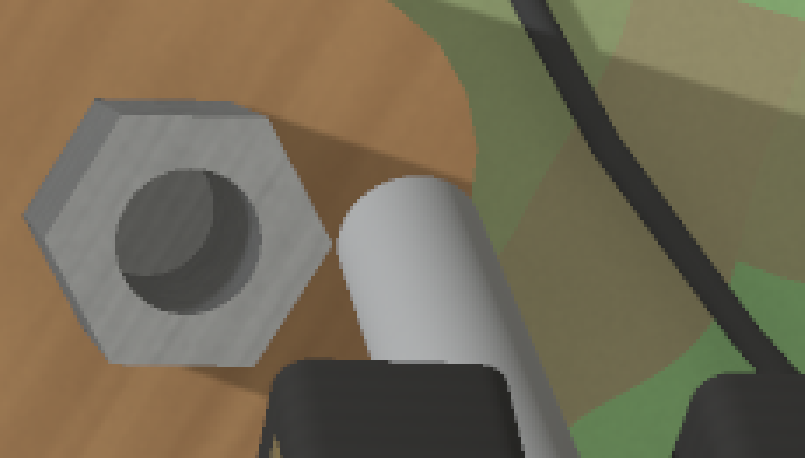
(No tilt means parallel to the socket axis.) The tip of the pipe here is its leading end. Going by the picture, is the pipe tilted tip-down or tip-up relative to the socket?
tip-up

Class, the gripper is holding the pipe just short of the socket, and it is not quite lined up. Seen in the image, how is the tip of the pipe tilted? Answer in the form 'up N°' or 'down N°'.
up 21°

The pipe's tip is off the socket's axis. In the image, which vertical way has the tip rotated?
Up

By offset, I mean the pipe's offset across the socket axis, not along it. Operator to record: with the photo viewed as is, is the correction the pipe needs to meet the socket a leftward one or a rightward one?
Leftward

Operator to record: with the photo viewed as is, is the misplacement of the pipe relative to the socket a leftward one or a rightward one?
Rightward

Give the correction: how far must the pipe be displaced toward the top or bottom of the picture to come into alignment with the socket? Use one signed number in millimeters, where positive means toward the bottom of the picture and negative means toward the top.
+2 mm

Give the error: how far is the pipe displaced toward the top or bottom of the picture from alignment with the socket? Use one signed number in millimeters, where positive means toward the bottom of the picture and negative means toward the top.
-2 mm
